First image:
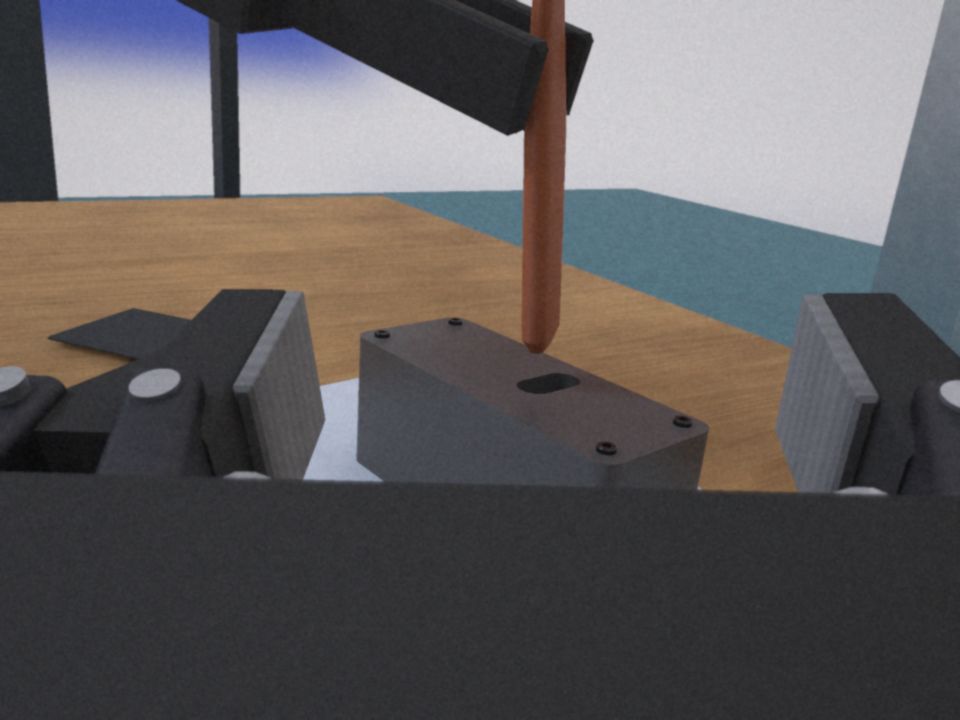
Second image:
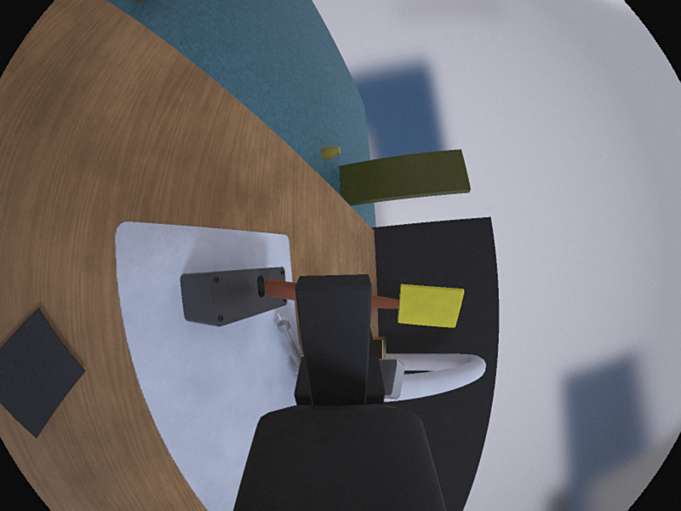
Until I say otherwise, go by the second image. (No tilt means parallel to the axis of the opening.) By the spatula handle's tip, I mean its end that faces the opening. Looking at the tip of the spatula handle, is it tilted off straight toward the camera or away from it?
Toward
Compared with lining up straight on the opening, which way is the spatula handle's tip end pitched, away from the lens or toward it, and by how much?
Toward the lens, 2°
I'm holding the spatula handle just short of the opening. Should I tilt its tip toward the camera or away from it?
Away from the camera.
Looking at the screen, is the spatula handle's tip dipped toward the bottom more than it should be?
No
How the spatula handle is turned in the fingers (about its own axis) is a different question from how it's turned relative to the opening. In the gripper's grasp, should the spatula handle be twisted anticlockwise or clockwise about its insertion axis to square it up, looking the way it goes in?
Clockwise
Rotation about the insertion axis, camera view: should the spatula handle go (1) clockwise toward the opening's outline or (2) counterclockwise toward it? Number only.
1
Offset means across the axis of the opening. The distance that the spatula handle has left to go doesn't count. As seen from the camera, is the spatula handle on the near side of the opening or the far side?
near
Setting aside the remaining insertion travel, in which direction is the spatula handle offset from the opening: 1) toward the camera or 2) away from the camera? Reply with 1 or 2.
1
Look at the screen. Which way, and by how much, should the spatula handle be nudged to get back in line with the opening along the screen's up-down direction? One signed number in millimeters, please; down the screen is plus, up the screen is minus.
-0.7 mm
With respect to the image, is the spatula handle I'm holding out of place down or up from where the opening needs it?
down
